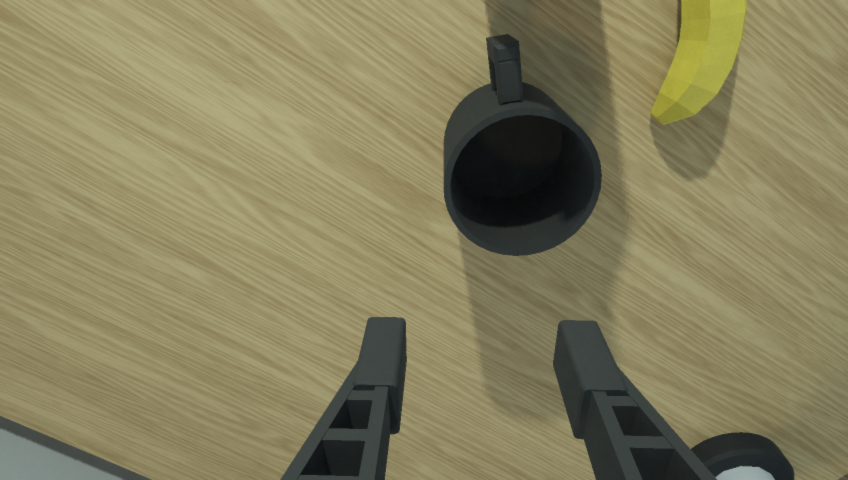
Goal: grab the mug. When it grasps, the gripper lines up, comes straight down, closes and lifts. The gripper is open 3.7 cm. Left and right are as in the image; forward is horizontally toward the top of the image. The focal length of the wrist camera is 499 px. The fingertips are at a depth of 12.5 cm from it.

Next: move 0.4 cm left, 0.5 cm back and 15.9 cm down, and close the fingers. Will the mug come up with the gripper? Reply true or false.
true

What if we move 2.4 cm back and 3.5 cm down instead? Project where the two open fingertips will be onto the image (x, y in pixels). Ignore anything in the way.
(414, 334) and (525, 336)

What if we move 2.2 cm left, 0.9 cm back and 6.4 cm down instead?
(359, 253) and (458, 254)

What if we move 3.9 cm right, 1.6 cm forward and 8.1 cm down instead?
(524, 176) and (623, 177)

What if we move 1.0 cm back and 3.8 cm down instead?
(413, 293) and (526, 295)

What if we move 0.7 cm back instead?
(406, 361) and (552, 364)

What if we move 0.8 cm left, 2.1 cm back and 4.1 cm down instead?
(392, 314) and (501, 316)

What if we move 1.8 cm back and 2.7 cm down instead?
(413, 334) and (531, 336)
